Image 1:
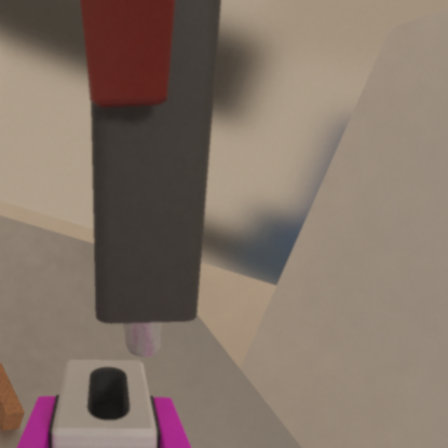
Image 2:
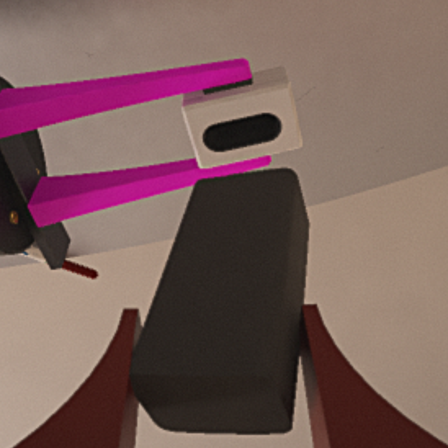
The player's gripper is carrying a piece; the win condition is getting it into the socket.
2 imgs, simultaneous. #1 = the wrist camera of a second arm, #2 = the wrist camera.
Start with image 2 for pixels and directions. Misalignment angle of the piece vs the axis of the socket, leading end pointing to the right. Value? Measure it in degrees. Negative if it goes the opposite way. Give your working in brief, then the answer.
Leading end at (257, 181)
50 mm back along its center line: (234, 293)
If it were straight, that would be at (271, 290)
The difference has a component of 37.2 px to the left
At about 3.86 px/mm, that's 37.2 / 3.86 = 9.6 mm
Its tail end leans asin(9.6 / 50) = 11° that way, so its leading end points to the right
So: 11

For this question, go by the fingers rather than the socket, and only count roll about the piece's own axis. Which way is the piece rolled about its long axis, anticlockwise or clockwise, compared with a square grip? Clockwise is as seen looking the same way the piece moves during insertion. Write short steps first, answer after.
Across its leading end, its midline runs from (222, 186) to (293, 176)
Square in the fingers, that would run from (220, 178) to (294, 184)
So it's rolled about 15° anticlockwise
So: anticlockwise

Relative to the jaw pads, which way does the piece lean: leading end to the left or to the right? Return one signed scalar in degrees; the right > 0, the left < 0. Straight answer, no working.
11

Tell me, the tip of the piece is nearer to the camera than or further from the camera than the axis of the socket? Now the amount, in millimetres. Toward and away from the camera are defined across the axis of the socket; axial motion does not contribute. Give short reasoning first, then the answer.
Image 2: leading end at (257, 181), socket at (242, 132)
Image 1: leading end at (139, 330), socket at (108, 390)
Let g be the gap along the axis, d the offset away from image 2's camera, and s the offset to the right in image 2
s ≈ 3.1 mm
In image 2 it looks 16.9 mm out along the axis: 0.51 g + 0.86 d - 0.01 s = 16.9
In image 1 it looks 16.8 mm out along the axis: 0.86 g - 0.05 d + 0.51 s = 16.8
Solving: g = 18.2 mm, d = 8.9 mm
So: further, 8.9 mm

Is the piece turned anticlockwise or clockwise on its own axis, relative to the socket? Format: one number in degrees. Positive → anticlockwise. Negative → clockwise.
2

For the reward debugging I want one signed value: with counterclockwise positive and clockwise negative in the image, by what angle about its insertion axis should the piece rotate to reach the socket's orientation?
-2°
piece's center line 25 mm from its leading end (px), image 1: (140, 253)
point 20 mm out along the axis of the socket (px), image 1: (108, 327)
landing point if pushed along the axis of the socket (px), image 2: (253, 152)
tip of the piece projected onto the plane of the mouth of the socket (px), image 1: (138, 386)

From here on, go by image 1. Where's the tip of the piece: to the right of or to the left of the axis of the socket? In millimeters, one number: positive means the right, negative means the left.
9.1

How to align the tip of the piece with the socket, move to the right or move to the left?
left
